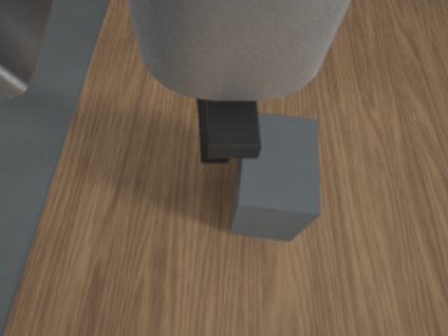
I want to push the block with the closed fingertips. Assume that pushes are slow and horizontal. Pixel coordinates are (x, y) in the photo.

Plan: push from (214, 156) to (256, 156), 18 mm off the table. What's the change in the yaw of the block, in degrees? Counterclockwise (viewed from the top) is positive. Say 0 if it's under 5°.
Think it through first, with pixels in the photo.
In the photo, it goes mostly right.
The center of mass is at (270, 180). Projected to the push's height, it's at (267, 187).
The push's line passes above the center of mass.
Pushing right, above the center of mass, turns it clockwise.
Answer: -30
